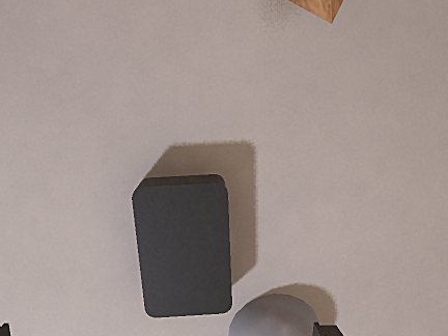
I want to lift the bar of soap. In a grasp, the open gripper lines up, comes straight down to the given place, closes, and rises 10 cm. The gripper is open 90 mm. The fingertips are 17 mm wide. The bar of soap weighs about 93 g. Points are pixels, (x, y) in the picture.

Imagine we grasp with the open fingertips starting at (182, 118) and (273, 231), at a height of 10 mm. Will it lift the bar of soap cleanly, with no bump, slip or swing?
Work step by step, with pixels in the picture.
Way in: clear.
The fingers overlap it by 15 mm from their tips.
They meet a corner or a slope.
That's too steep for friction to hold.
Answer: No.
